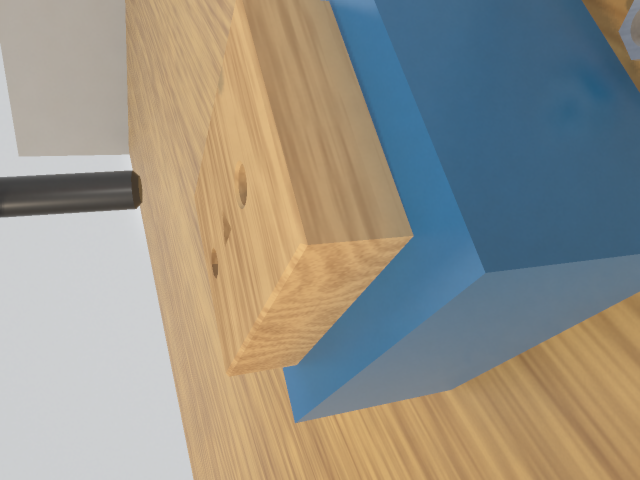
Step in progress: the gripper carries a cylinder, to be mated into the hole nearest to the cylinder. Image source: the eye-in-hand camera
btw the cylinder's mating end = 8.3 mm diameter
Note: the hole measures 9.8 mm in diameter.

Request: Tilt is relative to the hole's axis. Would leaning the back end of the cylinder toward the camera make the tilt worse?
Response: No
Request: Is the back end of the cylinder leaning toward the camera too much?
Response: No
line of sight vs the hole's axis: 75°
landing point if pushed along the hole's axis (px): [243, 185]
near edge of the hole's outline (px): [246, 184]
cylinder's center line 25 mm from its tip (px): [14, 196]
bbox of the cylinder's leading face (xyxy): [138, 175, 142, 202]
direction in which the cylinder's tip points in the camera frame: [0.98, -0.08, 0.18]
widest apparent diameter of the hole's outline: 42 px
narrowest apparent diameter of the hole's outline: 11 px
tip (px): [140, 189]
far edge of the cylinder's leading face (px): [142, 189]
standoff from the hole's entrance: 22.7 mm
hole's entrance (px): [240, 184]
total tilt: 12°
